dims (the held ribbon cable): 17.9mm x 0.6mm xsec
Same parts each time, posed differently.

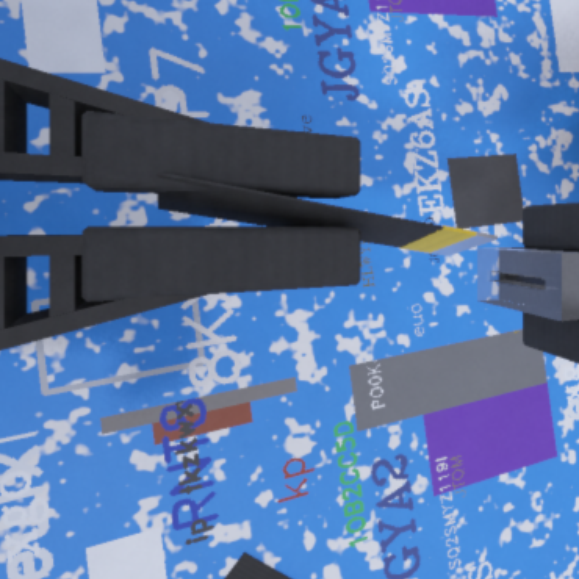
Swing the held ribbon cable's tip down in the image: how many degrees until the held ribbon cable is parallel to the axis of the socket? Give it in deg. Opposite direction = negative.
-9.7
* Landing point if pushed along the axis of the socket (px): (512, 245)
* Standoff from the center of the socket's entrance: 8.7 mm

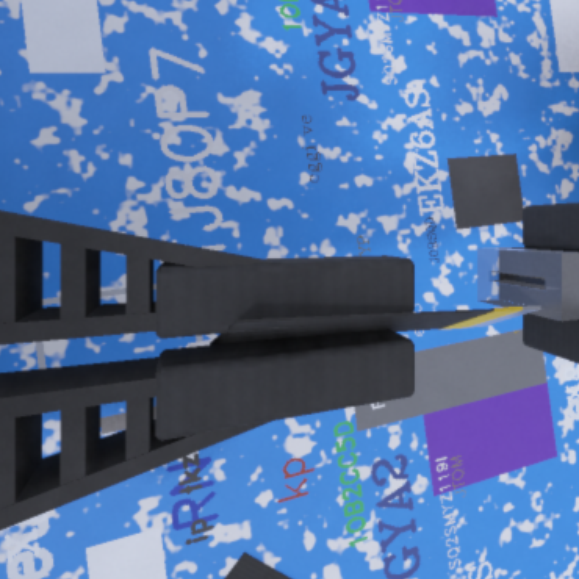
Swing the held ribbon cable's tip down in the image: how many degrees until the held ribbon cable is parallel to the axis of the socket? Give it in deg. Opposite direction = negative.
-2.3
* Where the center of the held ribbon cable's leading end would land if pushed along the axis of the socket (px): (514, 316)
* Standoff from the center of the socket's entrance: 1.2 mm

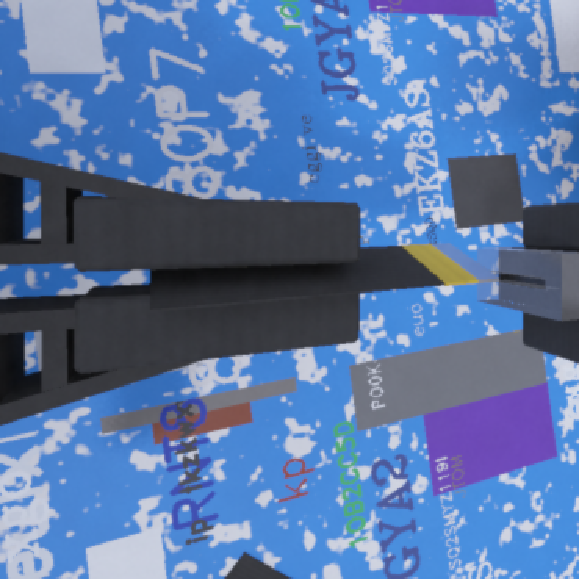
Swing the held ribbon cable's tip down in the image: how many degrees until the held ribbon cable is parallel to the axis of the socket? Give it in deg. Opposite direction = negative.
1.4
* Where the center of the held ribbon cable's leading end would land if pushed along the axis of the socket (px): (514, 259)
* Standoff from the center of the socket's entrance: 8.9 mm

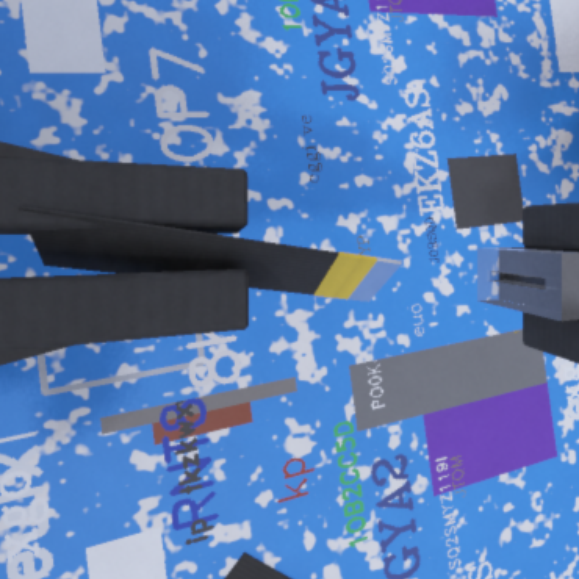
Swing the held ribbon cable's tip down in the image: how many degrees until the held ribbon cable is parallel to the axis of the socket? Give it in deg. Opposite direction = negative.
-10.2
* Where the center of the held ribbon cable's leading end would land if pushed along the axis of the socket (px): (497, 276)
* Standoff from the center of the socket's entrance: 23.0 mm

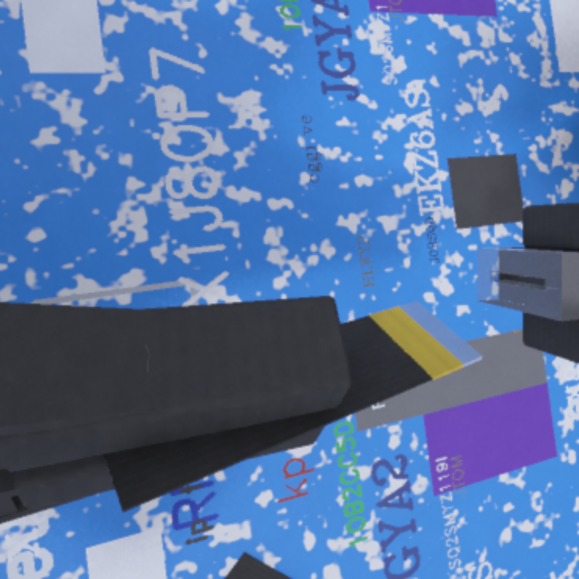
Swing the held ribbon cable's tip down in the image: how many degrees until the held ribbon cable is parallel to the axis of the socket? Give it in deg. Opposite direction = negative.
10.1
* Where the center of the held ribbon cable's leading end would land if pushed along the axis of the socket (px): (518, 320)
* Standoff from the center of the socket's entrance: 14.4 mm

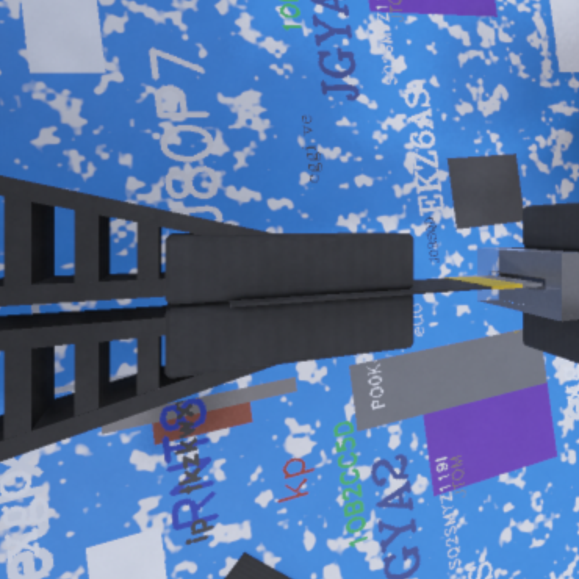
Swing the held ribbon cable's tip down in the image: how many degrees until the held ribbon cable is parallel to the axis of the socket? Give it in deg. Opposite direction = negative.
0.0
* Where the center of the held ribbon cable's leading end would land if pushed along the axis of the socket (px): (514, 280)
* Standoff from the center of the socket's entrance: 0.1 mm

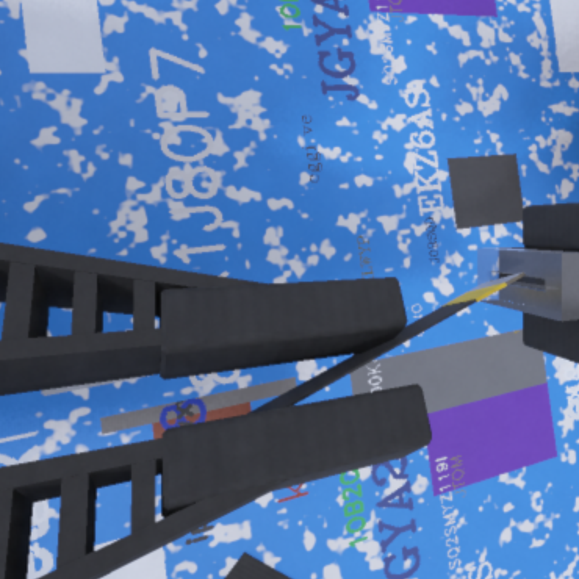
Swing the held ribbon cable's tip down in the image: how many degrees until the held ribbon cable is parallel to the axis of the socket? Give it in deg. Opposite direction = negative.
23.0
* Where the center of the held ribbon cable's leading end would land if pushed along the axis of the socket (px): (514, 278)
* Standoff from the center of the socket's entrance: 2.6 mm

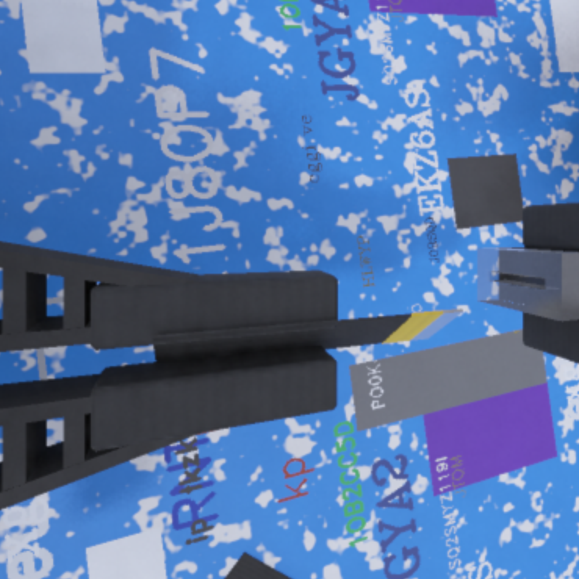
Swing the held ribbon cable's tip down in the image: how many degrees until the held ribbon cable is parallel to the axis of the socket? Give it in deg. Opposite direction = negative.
-0.2
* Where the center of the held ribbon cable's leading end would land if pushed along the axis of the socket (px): (482, 320)
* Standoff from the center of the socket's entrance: 8.8 mm
